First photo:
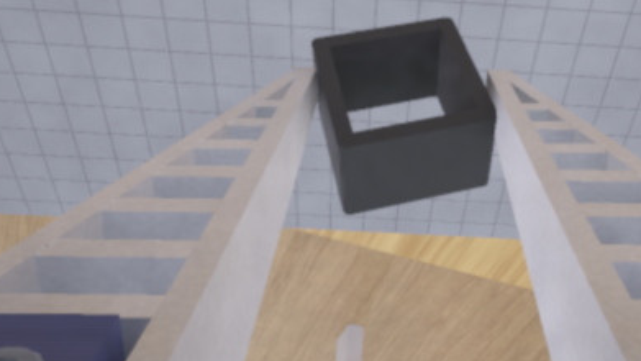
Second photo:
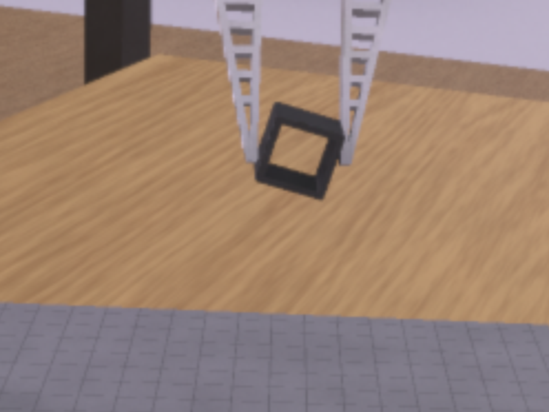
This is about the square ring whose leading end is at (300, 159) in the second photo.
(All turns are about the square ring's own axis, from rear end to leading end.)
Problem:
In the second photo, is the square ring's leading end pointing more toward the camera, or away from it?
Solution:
Toward

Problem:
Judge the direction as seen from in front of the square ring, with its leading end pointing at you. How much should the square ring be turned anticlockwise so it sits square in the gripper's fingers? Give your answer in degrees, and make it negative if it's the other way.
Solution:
15.2
